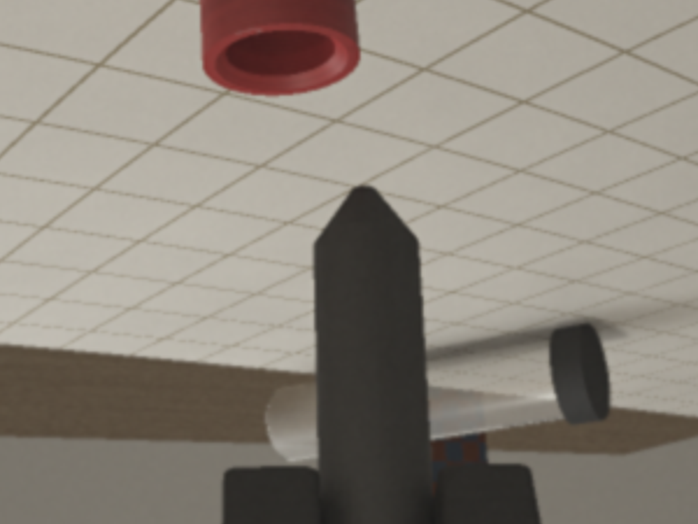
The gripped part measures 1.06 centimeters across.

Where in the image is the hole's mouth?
(281,61)

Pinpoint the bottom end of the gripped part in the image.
(363,191)

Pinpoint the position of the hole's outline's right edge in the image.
(336,57)

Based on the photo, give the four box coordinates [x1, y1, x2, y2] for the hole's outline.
[227, 35, 336, 85]

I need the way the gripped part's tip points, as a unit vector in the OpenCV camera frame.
[-0.02, -0.96, 0.28]

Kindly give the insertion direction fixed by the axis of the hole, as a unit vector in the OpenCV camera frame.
[-0.07, -0.99, 0.14]

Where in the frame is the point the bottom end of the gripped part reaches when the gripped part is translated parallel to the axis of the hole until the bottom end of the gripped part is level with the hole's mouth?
(352,68)

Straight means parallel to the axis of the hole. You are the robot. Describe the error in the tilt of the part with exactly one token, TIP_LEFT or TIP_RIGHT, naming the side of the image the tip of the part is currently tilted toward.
TIP_RIGHT

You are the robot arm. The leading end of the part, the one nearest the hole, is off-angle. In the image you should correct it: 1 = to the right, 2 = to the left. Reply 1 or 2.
2

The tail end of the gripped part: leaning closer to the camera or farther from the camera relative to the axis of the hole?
closer

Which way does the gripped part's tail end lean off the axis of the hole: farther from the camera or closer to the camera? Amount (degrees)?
closer, 8 degrees

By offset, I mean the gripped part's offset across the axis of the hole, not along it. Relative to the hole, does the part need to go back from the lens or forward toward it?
Forward toward the lens, 2.9 mm.
